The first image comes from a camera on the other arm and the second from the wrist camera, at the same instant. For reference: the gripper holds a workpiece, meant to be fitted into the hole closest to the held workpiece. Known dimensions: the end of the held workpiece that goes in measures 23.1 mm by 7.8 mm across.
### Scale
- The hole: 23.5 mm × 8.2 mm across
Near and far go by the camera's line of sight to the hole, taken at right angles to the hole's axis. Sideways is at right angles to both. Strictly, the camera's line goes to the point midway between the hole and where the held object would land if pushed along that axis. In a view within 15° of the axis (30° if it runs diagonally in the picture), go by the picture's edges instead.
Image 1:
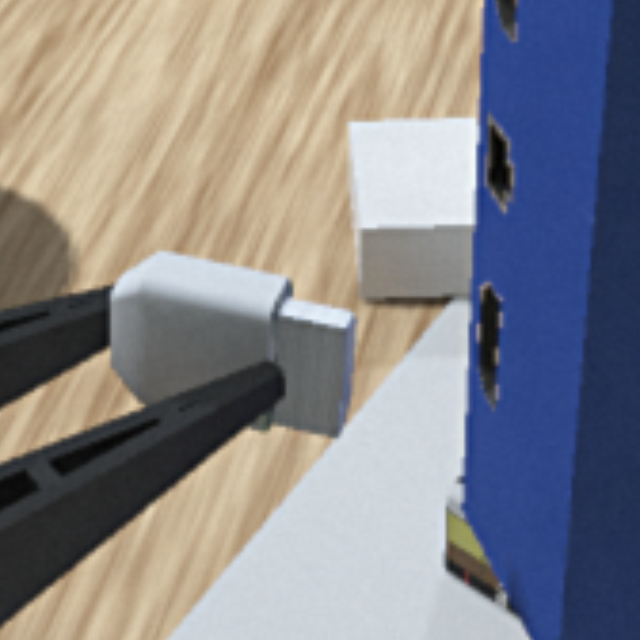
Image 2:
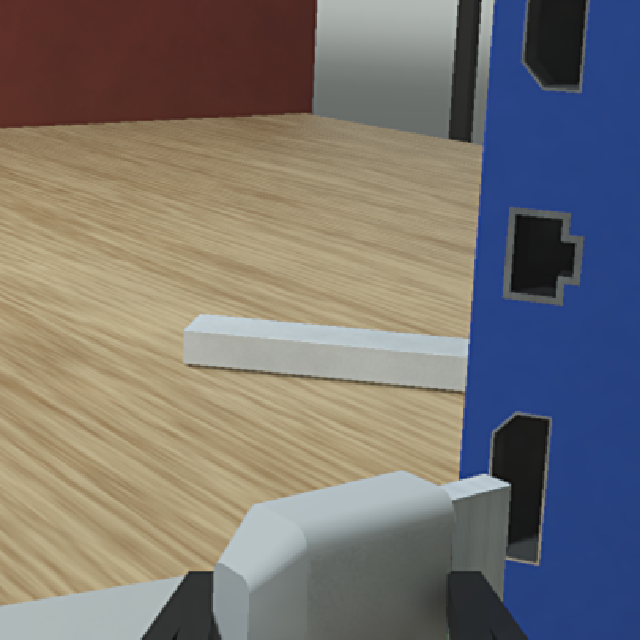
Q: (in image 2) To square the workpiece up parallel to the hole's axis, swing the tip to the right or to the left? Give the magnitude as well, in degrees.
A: left, 32°
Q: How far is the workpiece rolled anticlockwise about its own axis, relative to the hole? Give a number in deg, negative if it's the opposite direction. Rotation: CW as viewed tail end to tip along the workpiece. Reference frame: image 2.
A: +3
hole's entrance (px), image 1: (488, 342)
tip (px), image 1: (348, 371)
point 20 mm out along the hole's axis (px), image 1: (377, 365)
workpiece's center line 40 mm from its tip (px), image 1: (123, 322)
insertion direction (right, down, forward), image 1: [0.96, -0.16, 0.23]
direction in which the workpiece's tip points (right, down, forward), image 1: [0.96, 0.18, -0.23]
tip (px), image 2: (484, 558)
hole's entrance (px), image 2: (516, 487)
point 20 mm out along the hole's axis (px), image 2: (491, 543)
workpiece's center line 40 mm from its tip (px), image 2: (236, 635)
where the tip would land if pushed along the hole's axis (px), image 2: (516, 487)
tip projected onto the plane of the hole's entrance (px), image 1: (488, 342)
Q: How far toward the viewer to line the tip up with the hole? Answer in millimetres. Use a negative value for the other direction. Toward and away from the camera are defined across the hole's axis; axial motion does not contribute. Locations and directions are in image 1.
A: 0.0
